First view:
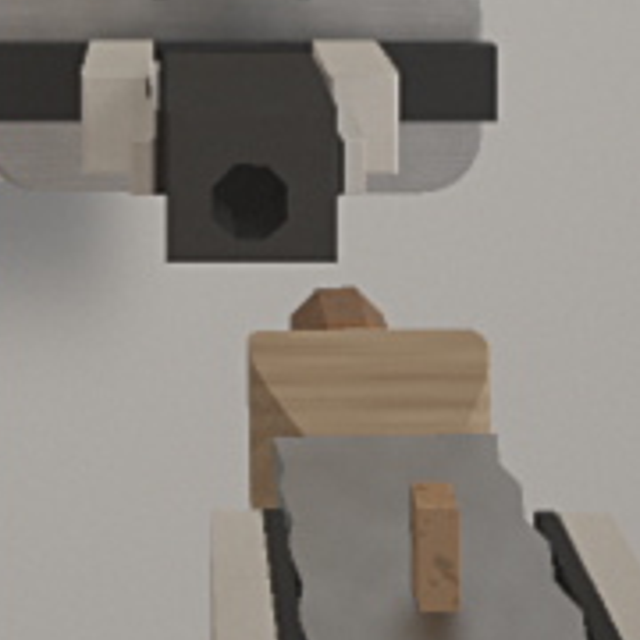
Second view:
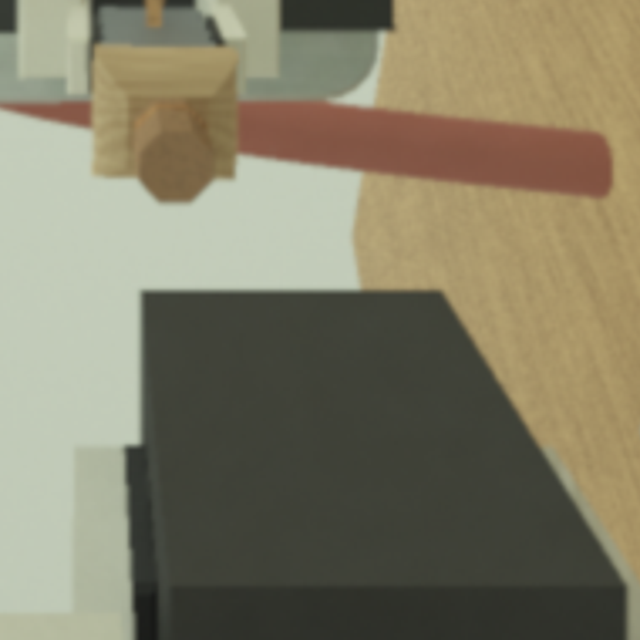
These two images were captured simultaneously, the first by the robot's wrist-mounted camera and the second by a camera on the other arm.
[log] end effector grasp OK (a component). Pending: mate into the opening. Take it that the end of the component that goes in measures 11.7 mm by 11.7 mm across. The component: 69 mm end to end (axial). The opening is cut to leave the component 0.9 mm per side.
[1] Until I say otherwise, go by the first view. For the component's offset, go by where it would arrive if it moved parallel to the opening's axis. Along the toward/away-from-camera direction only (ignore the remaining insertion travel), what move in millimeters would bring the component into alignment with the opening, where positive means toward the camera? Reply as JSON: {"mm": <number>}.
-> {"mm": -3.8}

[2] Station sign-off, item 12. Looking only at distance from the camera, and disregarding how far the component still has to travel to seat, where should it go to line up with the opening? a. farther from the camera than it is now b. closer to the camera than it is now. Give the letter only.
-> a

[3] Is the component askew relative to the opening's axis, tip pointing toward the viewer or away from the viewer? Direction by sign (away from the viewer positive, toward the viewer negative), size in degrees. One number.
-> 0
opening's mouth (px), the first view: (250, 202)
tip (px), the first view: (336, 330)
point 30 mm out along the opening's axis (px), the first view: (263, 279)
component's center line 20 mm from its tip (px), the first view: (361, 420)
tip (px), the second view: (176, 167)
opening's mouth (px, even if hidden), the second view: (291, 444)
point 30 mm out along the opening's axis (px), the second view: (247, 291)
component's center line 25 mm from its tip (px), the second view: (164, 110)
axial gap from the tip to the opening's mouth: 56.1 mm
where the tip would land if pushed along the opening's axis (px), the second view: (221, 390)
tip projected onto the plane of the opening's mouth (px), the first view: (291, 171)
